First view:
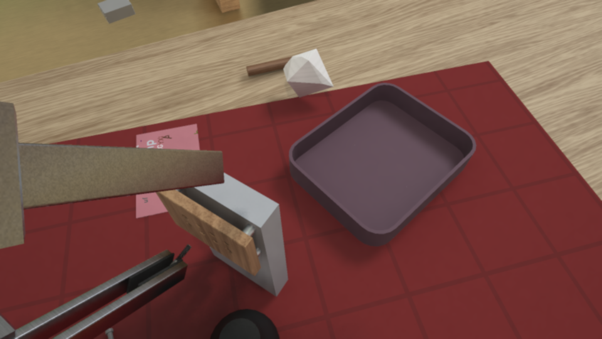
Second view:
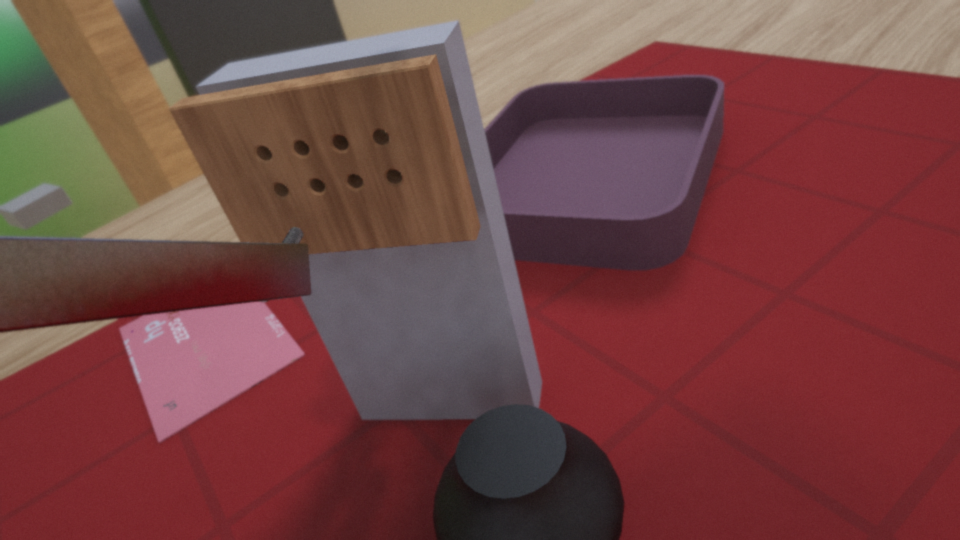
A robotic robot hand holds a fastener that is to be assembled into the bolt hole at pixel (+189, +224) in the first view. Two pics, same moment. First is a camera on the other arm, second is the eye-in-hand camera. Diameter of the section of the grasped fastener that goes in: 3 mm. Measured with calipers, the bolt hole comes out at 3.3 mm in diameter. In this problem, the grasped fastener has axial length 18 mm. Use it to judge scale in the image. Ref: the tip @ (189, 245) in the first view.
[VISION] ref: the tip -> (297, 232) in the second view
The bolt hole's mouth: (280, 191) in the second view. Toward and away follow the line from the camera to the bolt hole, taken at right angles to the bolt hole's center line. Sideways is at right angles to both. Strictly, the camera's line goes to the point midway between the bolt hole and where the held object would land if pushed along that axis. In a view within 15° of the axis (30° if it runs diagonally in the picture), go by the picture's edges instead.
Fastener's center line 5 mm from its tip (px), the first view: (183, 253)
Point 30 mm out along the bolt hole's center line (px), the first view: (146, 273)
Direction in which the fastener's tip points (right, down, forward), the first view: [0.55, -0.73, 0.40]
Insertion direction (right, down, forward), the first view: [0.54, -0.70, 0.47]
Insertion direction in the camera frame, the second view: [0.17, -0.61, 0.77]
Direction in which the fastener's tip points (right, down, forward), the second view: [0.17, -0.66, 0.73]
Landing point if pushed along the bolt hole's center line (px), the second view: (310, 213)
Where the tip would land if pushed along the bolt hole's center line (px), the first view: (199, 234)
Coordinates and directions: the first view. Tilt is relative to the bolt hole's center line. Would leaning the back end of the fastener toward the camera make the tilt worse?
No
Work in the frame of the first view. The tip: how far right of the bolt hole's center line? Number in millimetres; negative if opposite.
7
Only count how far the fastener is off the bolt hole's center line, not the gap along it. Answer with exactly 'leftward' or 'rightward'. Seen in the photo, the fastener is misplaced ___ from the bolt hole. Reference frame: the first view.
rightward
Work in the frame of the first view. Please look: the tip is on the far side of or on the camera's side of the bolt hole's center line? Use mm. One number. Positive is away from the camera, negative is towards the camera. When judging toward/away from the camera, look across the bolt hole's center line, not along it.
3
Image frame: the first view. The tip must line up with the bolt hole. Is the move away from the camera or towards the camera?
Towards
